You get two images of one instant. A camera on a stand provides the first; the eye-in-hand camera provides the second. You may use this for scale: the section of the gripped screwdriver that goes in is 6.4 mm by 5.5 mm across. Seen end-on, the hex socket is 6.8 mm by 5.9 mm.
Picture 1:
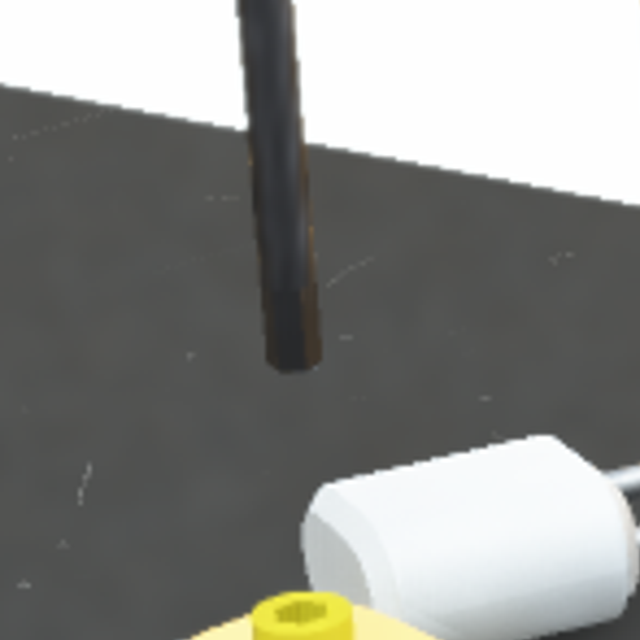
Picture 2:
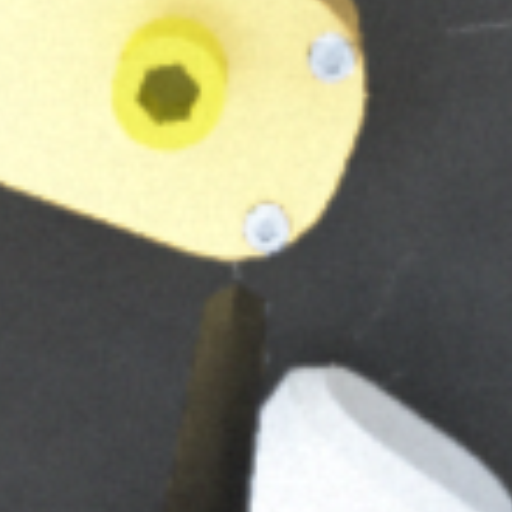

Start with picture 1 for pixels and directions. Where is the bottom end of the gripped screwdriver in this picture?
(295, 365)
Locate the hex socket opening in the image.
(301, 612)
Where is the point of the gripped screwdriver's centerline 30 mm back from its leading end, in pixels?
(273, 105)
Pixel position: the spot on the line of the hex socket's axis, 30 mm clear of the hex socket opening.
(276, 360)
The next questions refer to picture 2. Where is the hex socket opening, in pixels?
(168, 94)
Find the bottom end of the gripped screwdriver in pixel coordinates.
(235, 316)
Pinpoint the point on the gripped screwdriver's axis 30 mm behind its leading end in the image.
(214, 459)
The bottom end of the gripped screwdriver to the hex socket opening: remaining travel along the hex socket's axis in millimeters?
23.6 mm
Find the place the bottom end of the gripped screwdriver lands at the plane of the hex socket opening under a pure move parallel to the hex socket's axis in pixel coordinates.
(242, 227)
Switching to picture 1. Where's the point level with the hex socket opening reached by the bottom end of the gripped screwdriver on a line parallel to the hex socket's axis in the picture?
(313, 556)
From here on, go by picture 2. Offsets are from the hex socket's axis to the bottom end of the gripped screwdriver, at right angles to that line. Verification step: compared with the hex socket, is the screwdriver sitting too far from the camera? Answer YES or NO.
YES
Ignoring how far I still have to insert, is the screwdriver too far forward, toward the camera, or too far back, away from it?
It's too far back.
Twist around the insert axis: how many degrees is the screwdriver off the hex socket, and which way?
20°, counterclockwise
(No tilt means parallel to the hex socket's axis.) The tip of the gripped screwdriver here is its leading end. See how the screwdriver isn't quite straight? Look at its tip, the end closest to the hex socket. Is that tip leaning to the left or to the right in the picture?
Right
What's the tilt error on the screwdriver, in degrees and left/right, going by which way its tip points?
2° right
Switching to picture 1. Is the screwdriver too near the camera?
No
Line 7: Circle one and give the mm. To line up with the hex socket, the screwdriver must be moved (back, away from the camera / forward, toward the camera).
Forward, toward the camera, 15.4 mm
